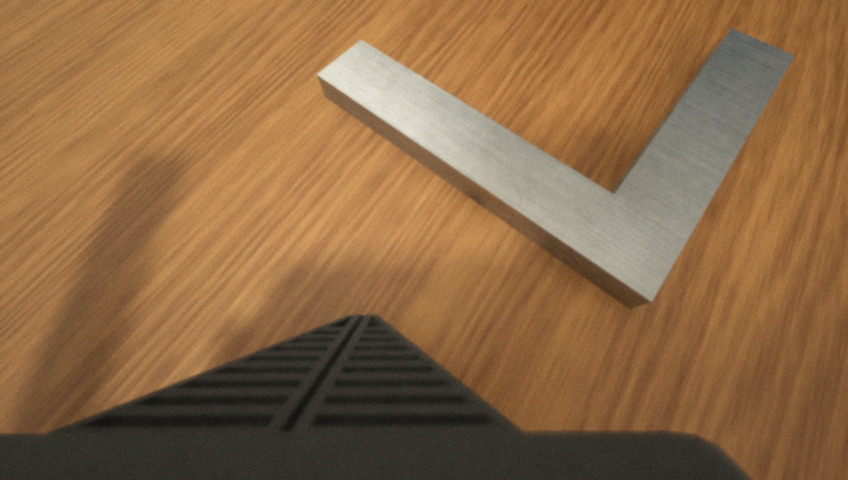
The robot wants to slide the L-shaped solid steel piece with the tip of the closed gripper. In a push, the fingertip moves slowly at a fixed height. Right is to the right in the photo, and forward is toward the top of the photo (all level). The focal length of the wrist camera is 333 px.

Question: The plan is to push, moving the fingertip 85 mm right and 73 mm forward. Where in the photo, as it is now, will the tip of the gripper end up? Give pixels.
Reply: (581, 142)

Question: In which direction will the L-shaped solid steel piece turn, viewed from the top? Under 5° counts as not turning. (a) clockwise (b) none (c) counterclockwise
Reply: b

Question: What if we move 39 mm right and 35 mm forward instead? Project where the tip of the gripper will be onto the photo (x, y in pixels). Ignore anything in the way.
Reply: (475, 229)
